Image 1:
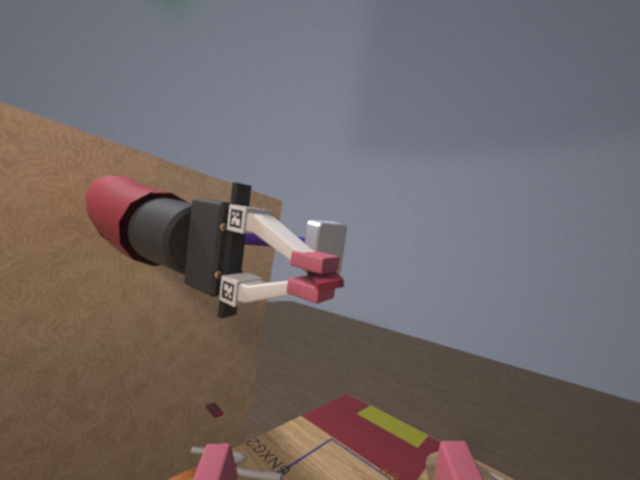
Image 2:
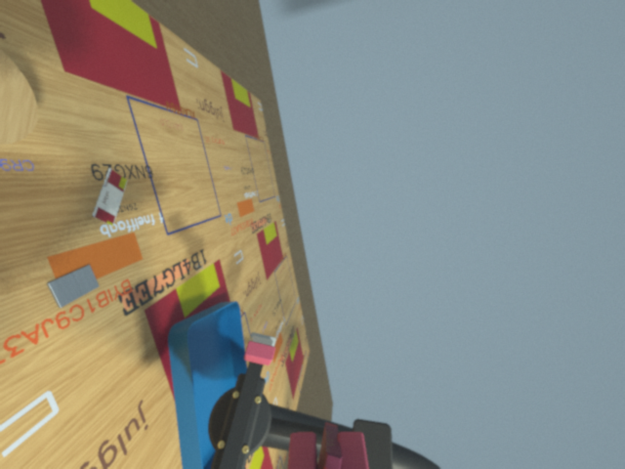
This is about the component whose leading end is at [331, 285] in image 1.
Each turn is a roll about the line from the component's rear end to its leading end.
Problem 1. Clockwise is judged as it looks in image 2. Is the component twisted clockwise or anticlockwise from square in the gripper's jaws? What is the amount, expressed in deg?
15° clockwise

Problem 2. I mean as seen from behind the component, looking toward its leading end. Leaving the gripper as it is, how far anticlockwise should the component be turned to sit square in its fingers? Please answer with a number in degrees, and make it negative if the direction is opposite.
15

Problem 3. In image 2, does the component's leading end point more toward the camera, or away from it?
Away

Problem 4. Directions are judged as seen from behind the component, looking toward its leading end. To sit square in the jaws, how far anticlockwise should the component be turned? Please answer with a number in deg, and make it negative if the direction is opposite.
15

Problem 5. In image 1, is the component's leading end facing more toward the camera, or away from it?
Toward

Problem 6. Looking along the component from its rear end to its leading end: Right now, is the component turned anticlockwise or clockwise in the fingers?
Clockwise
